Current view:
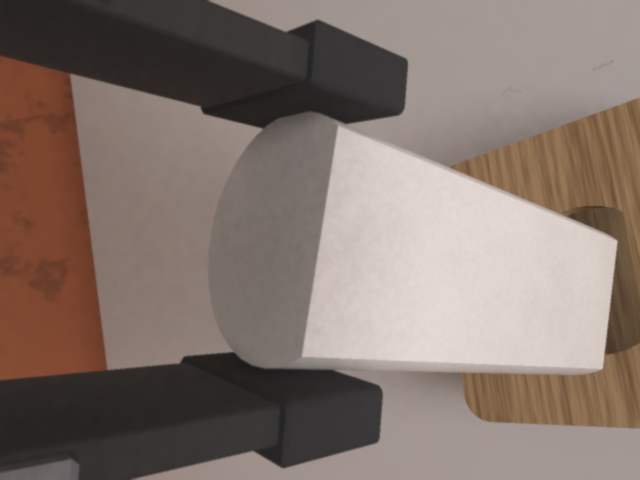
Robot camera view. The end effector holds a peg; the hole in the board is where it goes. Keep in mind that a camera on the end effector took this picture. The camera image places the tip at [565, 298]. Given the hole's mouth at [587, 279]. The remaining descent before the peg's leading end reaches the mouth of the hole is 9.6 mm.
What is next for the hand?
Swing the peg's tail end 6° down in the image, pivoting on its tip. Twist it 14° counterclockwise, as seen from its tail end. Move the peg 4 mm up in the image and 1 mm closer to the camera. Then slide it straight in.

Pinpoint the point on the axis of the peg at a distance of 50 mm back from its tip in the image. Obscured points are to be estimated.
[428, 269]

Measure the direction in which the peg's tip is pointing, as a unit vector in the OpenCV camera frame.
[0.75, 0.17, 0.64]

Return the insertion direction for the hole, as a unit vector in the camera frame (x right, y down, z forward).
[0.75, 0.06, 0.66]

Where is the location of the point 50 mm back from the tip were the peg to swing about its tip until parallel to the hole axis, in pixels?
[431, 301]

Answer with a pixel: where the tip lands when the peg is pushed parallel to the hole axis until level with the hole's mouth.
[583, 298]
